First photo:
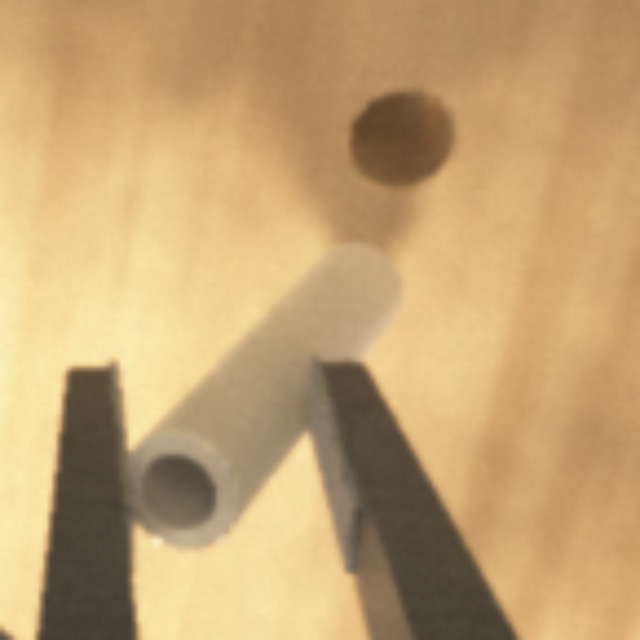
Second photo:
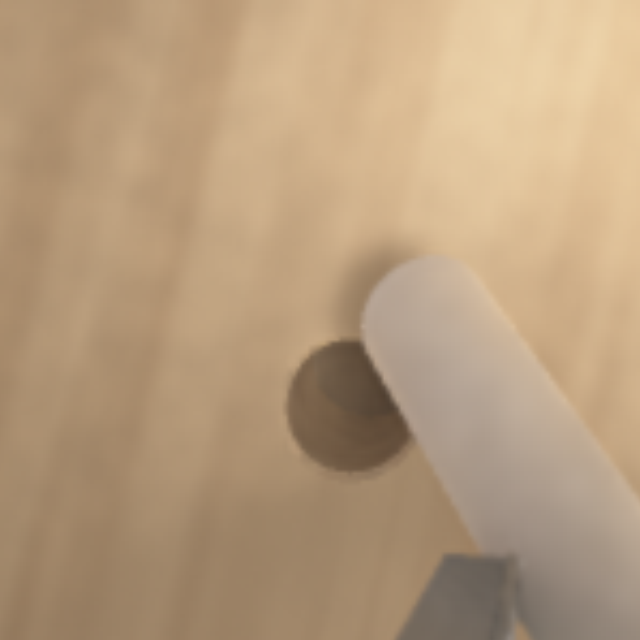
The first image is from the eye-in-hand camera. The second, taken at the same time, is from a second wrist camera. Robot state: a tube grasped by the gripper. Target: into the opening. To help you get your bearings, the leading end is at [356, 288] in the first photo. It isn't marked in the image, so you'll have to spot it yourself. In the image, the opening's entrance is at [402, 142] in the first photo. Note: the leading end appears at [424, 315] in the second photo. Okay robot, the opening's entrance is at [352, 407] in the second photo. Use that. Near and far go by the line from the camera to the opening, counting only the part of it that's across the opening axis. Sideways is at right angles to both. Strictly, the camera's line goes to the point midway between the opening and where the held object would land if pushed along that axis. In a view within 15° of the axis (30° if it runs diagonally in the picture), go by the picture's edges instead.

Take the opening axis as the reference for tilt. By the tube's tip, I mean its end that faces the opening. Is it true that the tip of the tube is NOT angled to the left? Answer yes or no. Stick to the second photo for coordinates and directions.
no
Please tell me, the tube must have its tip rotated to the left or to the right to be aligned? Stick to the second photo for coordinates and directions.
To the right.
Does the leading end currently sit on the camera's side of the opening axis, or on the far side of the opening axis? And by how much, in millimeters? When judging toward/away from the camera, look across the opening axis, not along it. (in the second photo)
Camera's side, 13 mm
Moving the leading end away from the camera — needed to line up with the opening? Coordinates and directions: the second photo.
Yes
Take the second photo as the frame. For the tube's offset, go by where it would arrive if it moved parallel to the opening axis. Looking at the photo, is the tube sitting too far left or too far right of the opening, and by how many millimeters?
Too far right, 3 mm
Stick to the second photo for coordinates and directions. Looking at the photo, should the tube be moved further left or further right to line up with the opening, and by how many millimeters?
Further left, 3 mm
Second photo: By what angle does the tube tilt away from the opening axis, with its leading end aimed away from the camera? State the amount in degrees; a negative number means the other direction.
-3
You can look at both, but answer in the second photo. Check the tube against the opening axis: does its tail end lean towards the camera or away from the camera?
Away
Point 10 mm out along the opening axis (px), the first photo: [419, 180]
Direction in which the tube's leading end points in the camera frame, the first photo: [0.43, -0.23, 0.87]
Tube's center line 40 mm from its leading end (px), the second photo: [614, 611]
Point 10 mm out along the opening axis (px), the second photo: [334, 451]
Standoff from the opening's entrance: 12 mm
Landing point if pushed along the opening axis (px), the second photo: [438, 274]
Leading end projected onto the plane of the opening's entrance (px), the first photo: [340, 239]
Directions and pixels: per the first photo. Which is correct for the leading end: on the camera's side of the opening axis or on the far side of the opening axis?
Far side
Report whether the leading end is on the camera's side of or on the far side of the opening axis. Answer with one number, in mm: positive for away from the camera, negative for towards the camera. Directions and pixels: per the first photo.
8
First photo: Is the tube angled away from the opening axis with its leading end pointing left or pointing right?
Right
